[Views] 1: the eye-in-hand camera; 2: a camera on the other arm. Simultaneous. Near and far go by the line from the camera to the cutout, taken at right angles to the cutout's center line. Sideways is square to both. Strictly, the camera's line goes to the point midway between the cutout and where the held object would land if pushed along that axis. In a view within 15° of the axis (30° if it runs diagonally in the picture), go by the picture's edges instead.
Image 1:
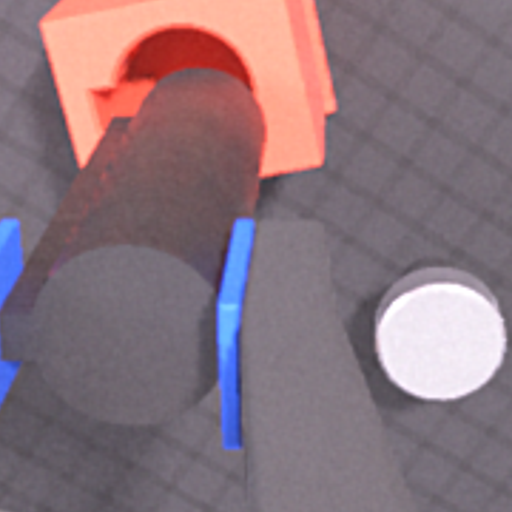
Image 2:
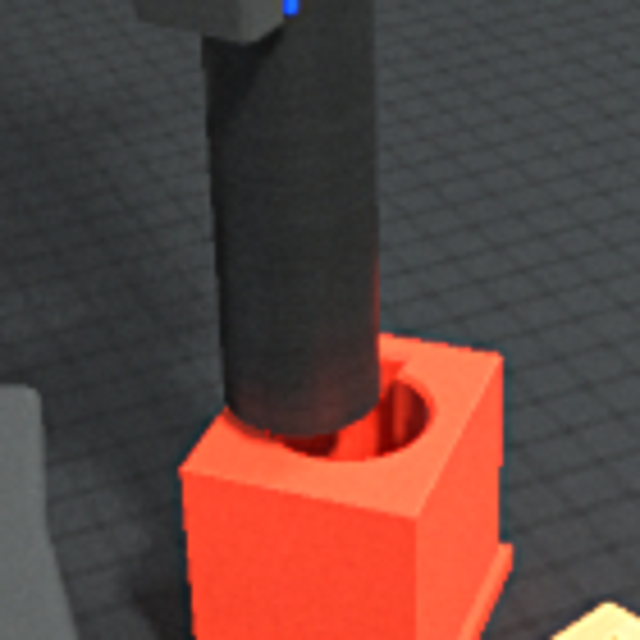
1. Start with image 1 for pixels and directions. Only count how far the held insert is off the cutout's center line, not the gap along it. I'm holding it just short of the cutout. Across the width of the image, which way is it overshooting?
To the right.

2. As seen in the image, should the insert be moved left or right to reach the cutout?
Left

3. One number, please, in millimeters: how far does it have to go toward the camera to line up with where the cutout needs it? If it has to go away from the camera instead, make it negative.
+4.4 mm

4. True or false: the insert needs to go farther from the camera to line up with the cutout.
False

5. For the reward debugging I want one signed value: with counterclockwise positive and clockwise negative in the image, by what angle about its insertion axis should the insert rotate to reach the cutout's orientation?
11°

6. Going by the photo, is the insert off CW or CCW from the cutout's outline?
It's off 11° CW.
